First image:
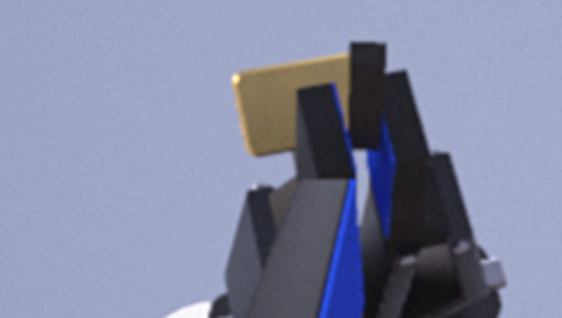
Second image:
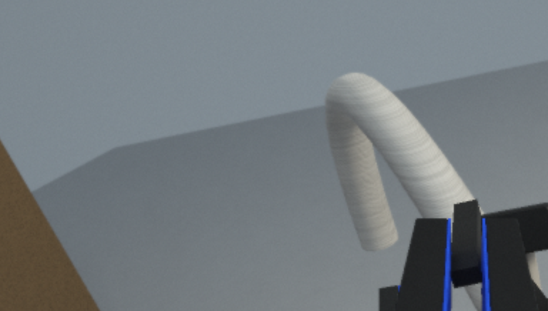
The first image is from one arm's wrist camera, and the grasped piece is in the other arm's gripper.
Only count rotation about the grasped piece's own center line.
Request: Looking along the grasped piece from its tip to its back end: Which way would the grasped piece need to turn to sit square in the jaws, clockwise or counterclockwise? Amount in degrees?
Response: 14.1° counterclockwise

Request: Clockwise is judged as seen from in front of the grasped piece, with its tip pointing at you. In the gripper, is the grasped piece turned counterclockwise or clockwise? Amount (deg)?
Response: 14.1° clockwise
